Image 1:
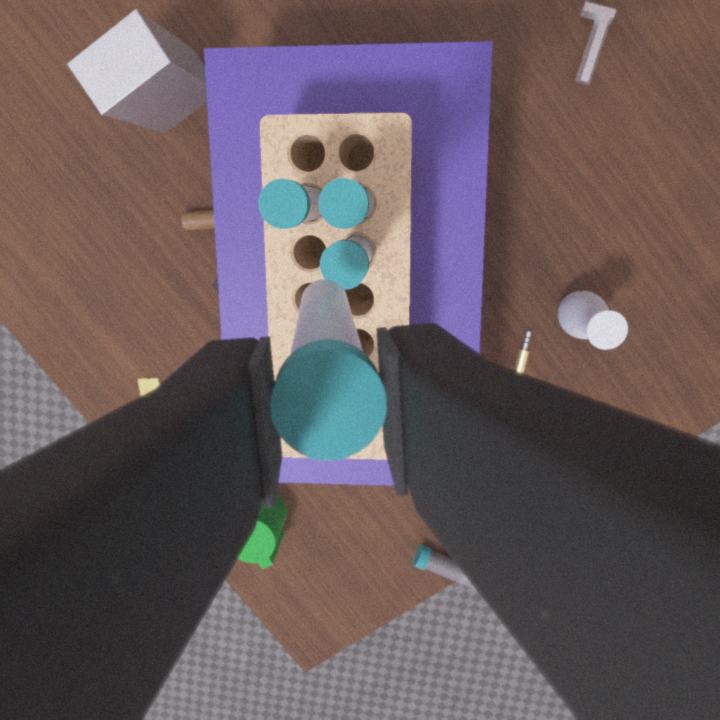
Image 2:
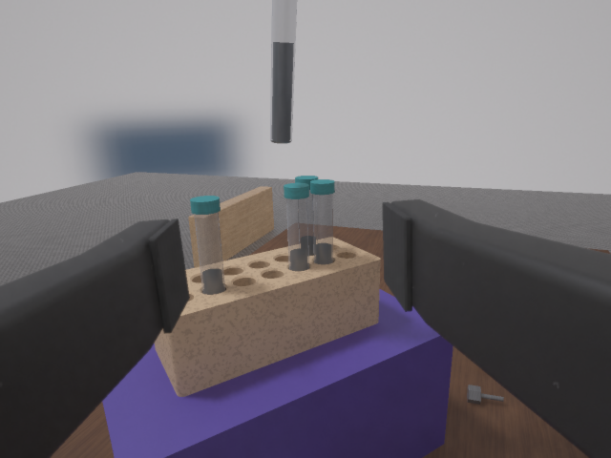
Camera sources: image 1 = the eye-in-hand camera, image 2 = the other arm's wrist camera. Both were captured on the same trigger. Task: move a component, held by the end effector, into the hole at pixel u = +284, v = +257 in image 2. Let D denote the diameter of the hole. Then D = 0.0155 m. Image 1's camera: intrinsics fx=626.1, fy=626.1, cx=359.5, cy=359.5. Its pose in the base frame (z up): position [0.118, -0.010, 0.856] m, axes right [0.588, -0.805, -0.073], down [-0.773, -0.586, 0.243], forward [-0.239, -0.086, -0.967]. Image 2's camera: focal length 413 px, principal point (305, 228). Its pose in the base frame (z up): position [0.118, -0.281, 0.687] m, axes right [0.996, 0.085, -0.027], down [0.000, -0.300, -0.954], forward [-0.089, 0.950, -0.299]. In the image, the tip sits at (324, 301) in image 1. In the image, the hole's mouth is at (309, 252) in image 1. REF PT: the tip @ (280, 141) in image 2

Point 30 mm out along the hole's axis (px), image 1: (298, 258)
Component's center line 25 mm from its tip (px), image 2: (282, 102)
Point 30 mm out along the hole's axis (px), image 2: (283, 220)
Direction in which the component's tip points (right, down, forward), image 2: [-0.05, 0.91, 0.40]
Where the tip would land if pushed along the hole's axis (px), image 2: (286, 267)
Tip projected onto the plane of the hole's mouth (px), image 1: (349, 271)
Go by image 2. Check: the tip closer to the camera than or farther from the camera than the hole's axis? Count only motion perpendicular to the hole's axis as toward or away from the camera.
Closer
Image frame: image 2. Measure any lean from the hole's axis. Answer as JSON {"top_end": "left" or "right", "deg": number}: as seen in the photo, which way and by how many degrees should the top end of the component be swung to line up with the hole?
{"top_end": "left", "deg": 4}
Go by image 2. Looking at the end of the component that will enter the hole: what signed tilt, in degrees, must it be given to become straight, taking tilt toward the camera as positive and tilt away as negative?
7°
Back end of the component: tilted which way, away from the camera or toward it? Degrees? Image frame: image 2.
Toward the camera, 7°
